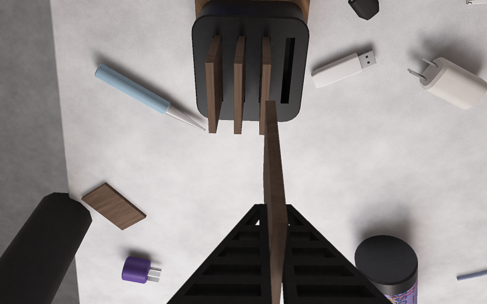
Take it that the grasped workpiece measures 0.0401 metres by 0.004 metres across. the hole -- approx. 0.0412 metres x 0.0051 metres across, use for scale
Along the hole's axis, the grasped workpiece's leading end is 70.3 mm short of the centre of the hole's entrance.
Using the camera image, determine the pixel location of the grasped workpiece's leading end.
[268, 141]
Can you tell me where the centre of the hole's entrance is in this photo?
[287, 72]
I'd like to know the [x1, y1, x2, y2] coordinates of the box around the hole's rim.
[280, 37, 295, 103]
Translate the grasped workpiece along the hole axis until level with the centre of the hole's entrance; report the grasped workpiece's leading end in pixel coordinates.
[266, 74]
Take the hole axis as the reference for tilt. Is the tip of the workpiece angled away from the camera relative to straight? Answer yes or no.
no
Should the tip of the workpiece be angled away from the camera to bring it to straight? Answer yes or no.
yes
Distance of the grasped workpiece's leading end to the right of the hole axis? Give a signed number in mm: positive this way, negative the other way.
-12
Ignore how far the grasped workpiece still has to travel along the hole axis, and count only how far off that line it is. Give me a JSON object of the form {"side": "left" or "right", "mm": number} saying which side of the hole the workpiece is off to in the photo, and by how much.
{"side": "left", "mm": 12}
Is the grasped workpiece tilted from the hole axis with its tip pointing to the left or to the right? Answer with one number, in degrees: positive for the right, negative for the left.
-1
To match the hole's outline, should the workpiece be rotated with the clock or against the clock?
with
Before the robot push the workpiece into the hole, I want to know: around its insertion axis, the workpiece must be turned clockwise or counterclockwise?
Clockwise
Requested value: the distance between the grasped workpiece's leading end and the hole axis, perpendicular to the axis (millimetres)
12 mm
